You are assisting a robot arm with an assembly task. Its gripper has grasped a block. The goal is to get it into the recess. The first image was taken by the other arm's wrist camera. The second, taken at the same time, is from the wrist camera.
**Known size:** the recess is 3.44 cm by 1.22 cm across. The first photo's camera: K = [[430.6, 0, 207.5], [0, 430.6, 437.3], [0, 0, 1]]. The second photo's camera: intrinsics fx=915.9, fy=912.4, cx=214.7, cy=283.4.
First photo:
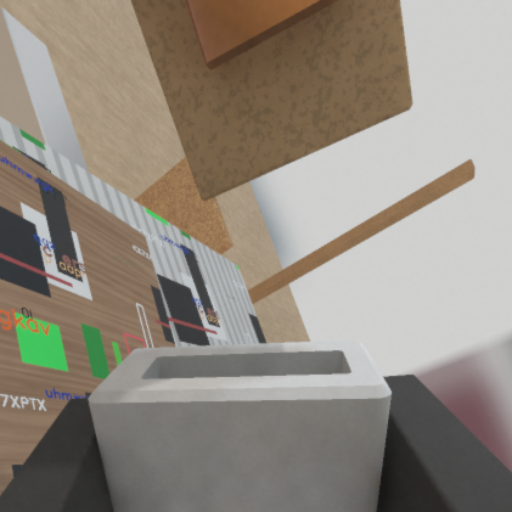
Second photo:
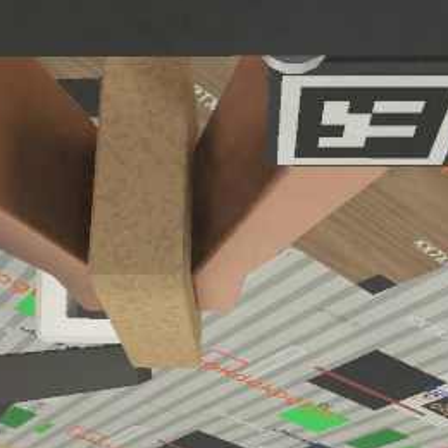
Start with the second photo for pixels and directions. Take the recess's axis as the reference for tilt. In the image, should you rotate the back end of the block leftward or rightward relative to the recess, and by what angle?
Rightward, 4°
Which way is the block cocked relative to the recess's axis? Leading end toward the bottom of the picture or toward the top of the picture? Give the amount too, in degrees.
17 deg down
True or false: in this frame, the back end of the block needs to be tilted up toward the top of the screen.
False
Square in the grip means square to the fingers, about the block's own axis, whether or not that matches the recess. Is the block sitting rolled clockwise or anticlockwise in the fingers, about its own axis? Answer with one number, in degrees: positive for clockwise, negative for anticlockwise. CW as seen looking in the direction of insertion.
0
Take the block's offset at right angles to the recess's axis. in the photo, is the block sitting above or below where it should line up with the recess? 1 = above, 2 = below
2
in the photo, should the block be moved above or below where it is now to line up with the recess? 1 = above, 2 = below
1
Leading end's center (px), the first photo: [298, 158]
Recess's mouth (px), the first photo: [244, 364]
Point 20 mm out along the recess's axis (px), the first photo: [238, 238]
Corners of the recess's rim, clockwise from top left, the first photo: [157, 356], [342, 350], [352, 373], [139, 379]
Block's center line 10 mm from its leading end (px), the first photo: [281, 87]
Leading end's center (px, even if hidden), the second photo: [170, 274]
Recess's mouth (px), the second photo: [97, 235]
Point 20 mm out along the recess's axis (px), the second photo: [88, 225]
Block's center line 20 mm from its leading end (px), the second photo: [159, 229]
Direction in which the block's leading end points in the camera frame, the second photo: [0.04, 0.33, 0.94]
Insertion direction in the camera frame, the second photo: [-0.04, 0.04, 1.00]
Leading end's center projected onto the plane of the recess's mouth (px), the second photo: [171, 282]
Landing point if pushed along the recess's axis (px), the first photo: [295, 337]
